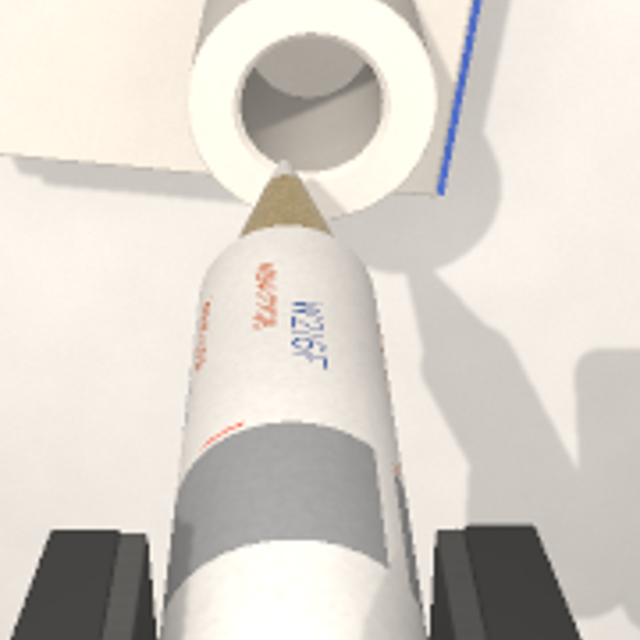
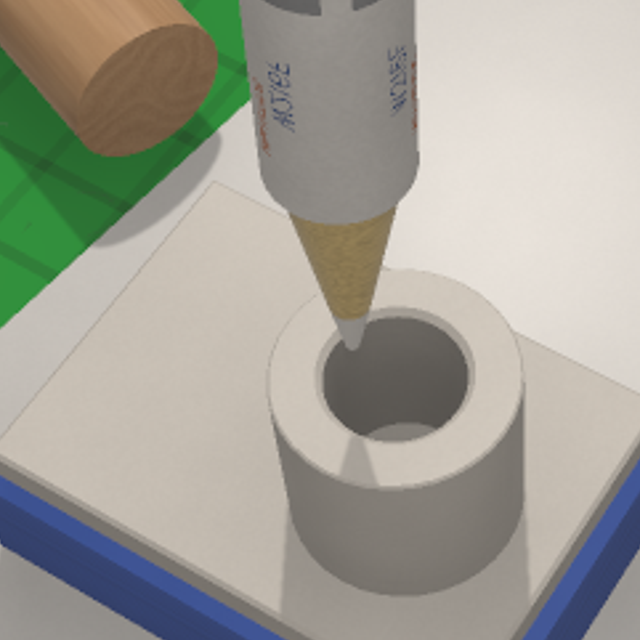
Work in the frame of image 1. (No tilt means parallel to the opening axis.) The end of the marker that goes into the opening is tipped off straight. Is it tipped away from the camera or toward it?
away
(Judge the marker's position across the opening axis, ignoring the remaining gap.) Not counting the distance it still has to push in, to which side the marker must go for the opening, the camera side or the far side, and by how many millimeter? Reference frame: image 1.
To the camera side, 3.7 mm.
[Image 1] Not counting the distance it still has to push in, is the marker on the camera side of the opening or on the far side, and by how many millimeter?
On the far side, 3.7 mm.
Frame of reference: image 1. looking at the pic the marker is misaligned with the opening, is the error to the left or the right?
to the left
